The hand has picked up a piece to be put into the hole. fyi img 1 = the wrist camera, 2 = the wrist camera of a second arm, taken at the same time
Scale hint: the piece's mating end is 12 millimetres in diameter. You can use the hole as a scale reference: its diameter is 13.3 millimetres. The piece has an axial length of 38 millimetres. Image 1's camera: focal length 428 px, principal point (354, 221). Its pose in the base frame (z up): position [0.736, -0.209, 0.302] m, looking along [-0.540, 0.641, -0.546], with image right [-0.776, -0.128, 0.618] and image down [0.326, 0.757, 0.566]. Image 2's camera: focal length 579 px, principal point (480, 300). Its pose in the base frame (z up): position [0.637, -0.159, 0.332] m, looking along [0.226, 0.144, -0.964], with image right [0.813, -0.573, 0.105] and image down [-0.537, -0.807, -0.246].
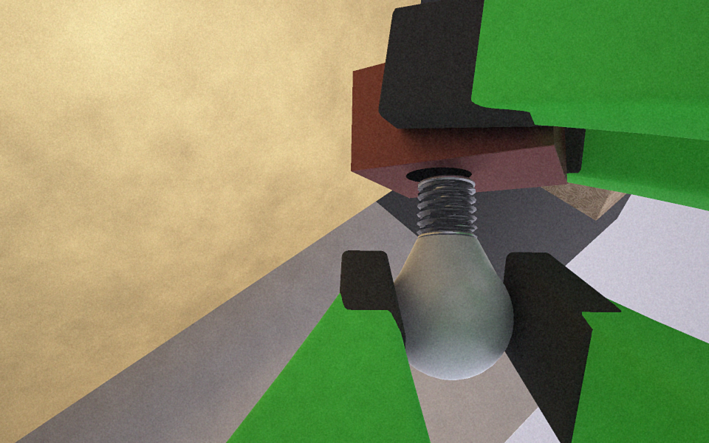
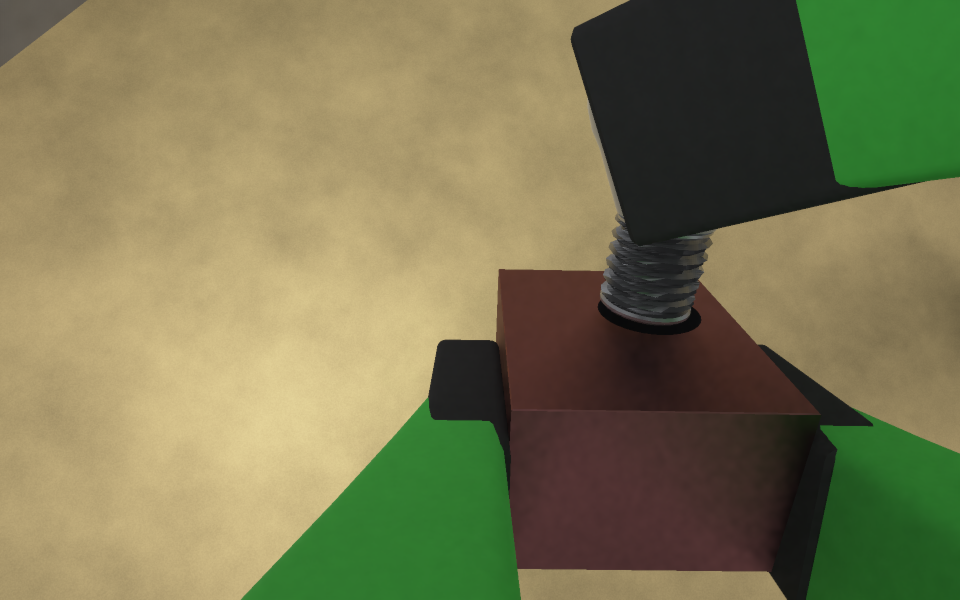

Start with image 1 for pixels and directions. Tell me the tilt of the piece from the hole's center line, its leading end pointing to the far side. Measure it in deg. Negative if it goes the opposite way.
5

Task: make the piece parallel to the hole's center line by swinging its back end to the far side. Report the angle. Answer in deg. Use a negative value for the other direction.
5

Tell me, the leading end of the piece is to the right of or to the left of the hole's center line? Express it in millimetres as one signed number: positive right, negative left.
1.6

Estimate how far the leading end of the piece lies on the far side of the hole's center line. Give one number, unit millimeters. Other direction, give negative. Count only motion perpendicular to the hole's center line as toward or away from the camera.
0.7
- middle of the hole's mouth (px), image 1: (438, 175)
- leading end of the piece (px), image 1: (446, 183)
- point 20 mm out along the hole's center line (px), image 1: (439, 273)
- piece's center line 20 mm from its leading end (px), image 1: (447, 280)
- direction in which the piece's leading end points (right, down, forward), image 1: [0.04, -0.97, 0.22]
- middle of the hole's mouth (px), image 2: (648, 311)
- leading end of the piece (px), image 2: (643, 305)
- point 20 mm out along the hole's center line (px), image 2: (672, 159)
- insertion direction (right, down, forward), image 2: [-0.02, 0.91, 0.41]
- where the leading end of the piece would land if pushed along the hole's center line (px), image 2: (642, 315)
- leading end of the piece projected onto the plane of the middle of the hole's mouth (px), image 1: (446, 176)
